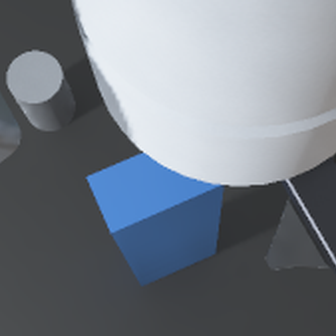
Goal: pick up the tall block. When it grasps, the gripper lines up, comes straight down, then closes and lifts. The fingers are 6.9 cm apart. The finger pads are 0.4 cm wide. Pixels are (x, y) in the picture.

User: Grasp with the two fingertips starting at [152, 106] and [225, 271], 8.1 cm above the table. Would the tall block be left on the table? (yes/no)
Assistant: no
